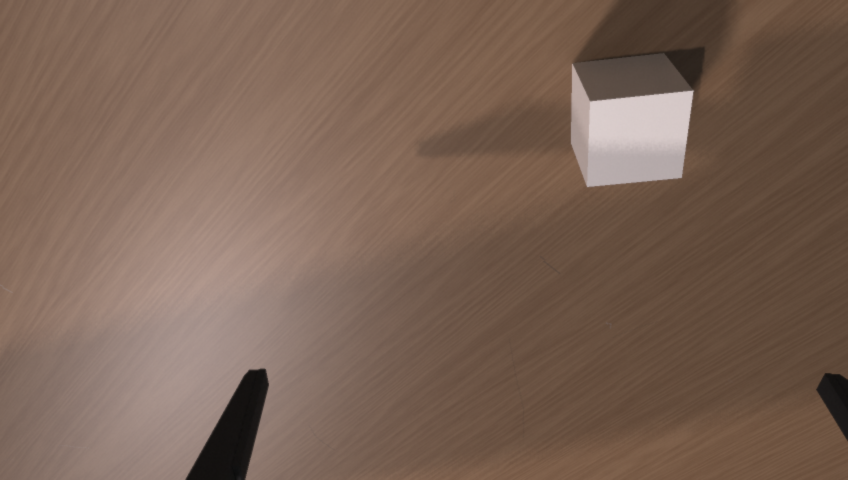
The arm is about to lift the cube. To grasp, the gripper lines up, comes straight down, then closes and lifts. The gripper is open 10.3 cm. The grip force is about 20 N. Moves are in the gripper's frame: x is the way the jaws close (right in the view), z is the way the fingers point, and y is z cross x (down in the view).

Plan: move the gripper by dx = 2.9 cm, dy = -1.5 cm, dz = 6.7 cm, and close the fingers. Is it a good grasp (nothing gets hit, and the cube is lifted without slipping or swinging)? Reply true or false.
true

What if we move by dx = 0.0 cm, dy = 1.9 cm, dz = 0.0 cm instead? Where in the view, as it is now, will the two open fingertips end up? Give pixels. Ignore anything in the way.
(280, 441) and (784, 445)

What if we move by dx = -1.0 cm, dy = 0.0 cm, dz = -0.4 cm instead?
(209, 391) and (774, 395)

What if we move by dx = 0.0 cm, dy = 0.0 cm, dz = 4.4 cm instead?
(303, 236) and (731, 239)

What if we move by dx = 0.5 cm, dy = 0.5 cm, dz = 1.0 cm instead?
(307, 356) and (812, 360)
